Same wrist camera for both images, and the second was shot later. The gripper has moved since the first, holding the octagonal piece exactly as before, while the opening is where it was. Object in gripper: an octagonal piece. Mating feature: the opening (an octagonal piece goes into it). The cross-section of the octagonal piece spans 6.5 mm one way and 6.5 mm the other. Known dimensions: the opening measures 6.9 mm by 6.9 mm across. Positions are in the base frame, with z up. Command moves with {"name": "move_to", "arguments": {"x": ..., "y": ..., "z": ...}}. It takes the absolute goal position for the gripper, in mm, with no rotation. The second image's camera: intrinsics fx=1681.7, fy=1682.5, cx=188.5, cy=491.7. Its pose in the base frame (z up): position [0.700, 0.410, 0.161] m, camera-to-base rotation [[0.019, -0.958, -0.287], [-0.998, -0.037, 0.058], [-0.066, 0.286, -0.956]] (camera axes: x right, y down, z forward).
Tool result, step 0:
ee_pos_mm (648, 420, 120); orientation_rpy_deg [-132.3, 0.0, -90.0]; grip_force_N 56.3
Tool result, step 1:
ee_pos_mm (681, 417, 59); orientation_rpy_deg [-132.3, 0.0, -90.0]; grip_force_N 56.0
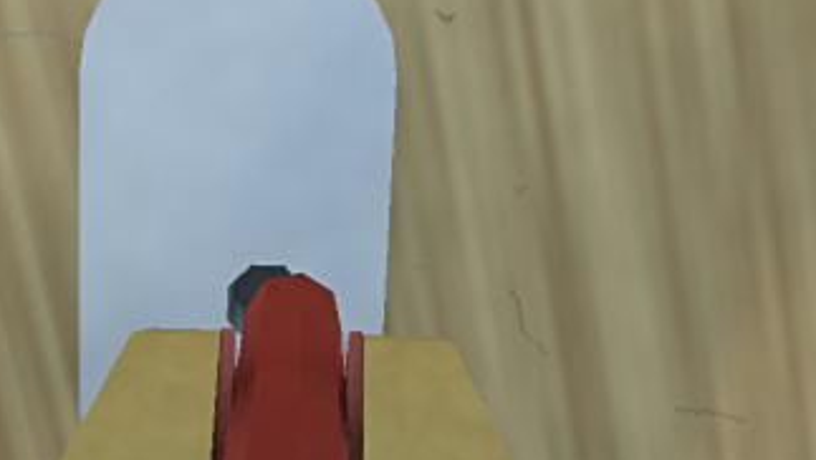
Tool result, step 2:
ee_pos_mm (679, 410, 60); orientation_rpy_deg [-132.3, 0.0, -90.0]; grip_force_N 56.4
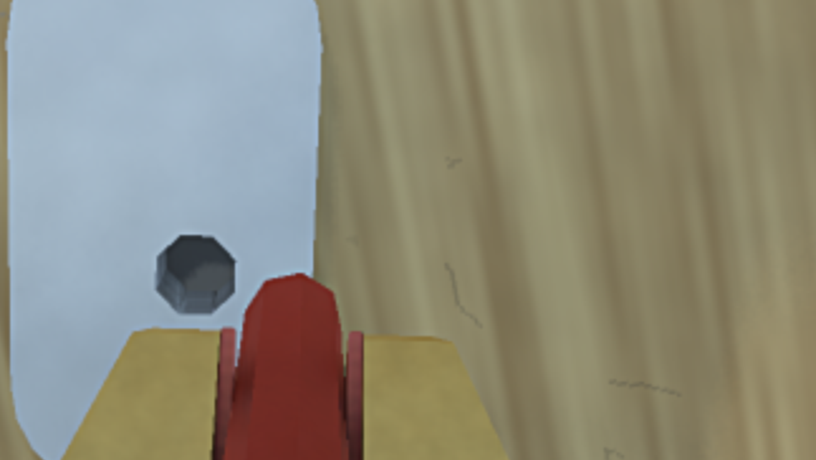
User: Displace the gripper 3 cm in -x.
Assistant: {"name": "move_to", "arguments": {"x": 649, "y": 410, "z": 60}}
